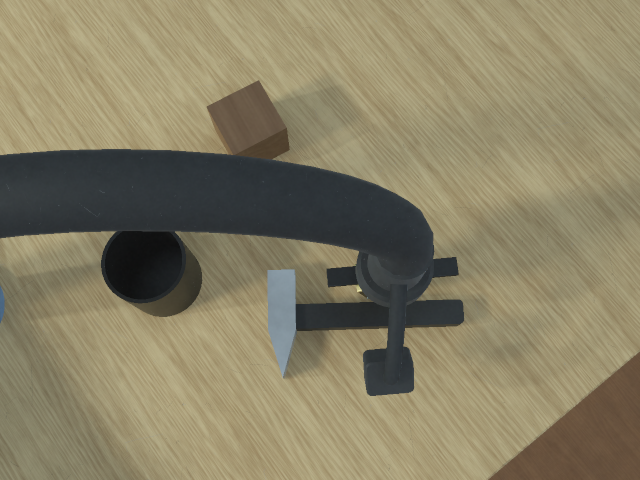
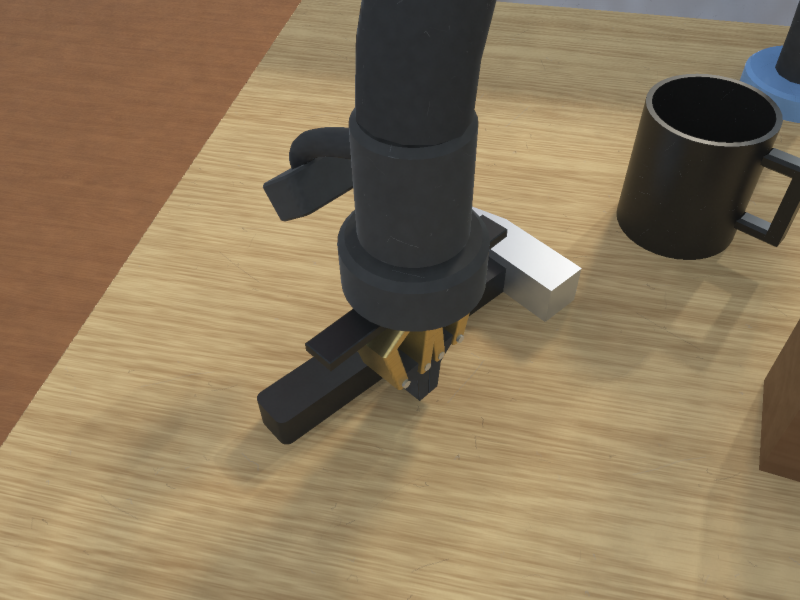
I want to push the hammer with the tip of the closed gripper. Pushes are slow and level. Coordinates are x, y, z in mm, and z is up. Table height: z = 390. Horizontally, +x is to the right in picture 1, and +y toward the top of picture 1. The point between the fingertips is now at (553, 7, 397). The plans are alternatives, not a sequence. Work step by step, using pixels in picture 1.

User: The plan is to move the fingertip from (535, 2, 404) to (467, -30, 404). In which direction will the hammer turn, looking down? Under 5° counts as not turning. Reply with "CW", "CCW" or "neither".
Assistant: Center of mass: (291, 314)
Path: (368, 290) to (300, 322)
Looking along the push, its line passes 12 mm left of the center of mass.
Pushing on the left turns it clockwise.
Answer: CW

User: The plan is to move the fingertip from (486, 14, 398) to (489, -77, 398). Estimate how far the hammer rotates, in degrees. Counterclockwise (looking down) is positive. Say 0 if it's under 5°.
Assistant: Center of mass: (291, 314)
Path: (320, 280) to (323, 370)
Looking along the push, its line passes 30 mm left of the center of mass.
Pushing on the left turns it clockwise.
Answer: -66

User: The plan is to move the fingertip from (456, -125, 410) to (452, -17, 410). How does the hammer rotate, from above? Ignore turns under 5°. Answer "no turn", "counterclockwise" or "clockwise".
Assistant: Center of mass: (291, 314)
Path: (288, 420) to (286, 309)
Looking along the push, its line passes 5 mm left of the center of mass.
Pushing on the left turns it clockwise.
Answer: clockwise

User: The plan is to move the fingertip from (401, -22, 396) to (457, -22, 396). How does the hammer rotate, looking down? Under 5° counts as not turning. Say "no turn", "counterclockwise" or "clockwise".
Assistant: Center of mass: (291, 314)
Path: (236, 315) to (291, 315)
Looking along the push, its line passes 1 mm right of the center of mass.
That leaves almost no lever to turn it.
Answer: no turn
